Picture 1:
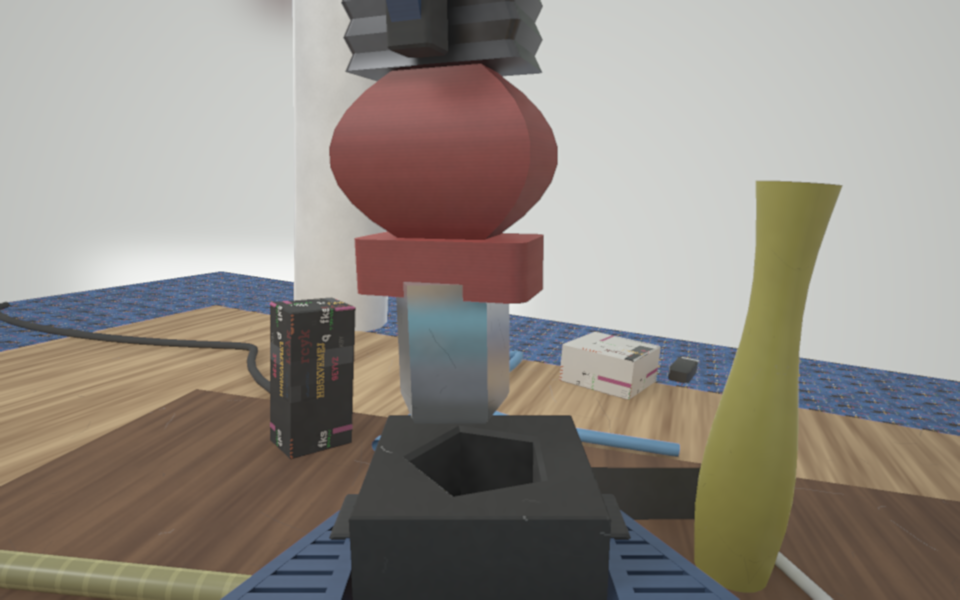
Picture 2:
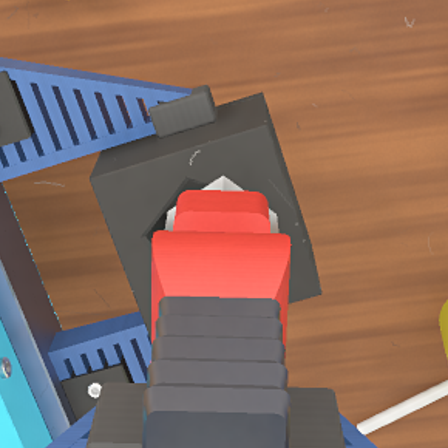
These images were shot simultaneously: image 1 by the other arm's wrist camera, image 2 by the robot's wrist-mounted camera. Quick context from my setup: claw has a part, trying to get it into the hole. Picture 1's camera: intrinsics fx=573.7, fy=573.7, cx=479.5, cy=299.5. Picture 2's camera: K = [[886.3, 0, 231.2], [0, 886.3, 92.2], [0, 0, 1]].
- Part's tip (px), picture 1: [453, 404]
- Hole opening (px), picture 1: [479, 456]
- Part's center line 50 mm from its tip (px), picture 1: [447, 154]
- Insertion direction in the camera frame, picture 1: [0.00, 0.98, 0.21]
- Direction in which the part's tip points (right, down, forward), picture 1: [0.01, 0.98, 0.21]
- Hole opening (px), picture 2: [207, 238]
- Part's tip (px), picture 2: [221, 227]
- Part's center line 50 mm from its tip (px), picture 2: [218, 347]
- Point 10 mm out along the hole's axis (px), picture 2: [206, 257]
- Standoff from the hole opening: 9.1 mm
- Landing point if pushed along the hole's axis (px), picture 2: [222, 210]
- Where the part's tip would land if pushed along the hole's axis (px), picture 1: [454, 445]

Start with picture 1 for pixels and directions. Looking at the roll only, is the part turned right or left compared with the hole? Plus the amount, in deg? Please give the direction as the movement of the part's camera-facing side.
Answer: Left, 19.4°

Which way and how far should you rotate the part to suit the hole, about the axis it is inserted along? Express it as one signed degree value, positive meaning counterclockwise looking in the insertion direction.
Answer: +19.4°

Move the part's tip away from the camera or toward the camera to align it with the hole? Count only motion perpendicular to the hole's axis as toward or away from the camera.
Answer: Toward

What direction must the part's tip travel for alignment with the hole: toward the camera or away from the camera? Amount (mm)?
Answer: Toward, 5.3 mm

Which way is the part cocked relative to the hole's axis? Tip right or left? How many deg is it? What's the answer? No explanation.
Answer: Right, 0.8°
